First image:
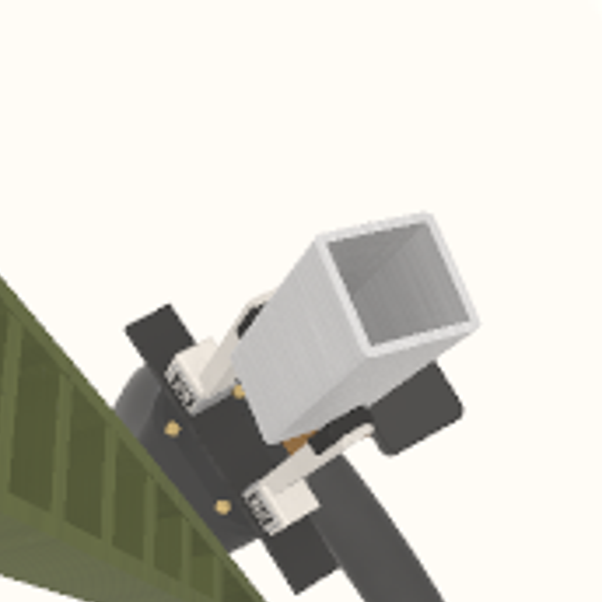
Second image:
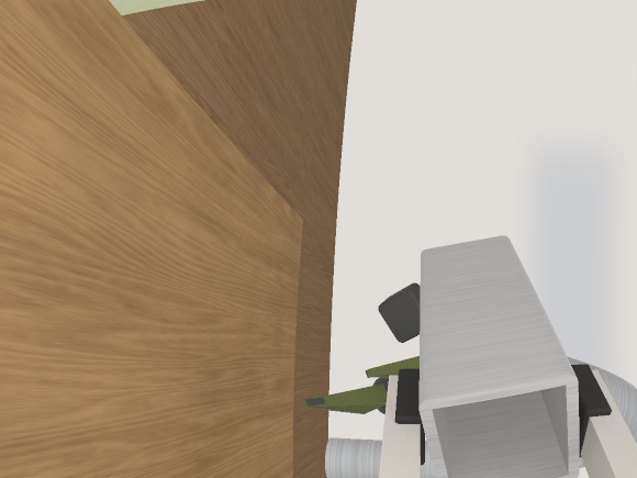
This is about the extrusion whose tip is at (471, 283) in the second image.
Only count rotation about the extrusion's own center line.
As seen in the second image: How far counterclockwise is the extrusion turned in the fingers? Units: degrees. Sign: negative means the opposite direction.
10.7

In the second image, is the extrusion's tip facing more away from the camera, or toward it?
away
